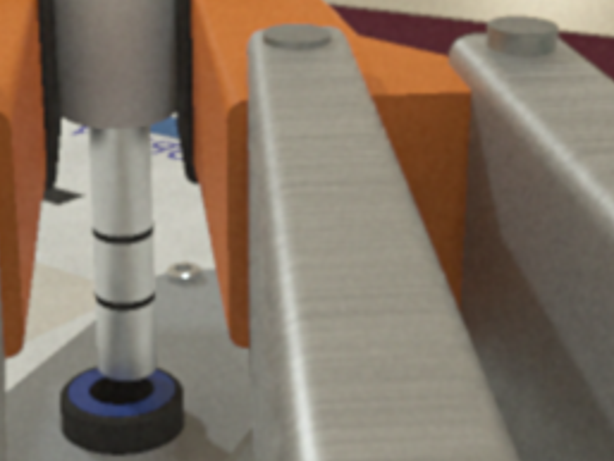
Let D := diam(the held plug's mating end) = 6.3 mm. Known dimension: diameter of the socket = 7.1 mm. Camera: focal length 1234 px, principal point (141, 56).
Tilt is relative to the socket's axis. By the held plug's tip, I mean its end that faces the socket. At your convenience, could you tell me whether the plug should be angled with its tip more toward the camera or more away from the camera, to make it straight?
Toward
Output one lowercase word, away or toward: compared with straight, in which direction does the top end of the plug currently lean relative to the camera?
toward
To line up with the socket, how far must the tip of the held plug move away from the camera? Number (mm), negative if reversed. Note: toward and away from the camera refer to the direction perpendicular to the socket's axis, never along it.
-1
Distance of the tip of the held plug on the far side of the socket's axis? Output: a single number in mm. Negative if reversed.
1
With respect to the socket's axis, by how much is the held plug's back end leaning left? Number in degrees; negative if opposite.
-0.2
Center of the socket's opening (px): (121, 389)
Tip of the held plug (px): (128, 371)
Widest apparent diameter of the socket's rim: 66 px
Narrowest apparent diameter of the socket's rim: 32 px
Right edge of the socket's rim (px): (154, 388)
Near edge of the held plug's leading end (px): (128, 383)
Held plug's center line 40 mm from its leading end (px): (114, 12)
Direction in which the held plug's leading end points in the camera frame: [0.03, 0.96, 0.29]
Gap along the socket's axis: 1 mm
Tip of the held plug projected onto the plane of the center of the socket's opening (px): (128, 382)
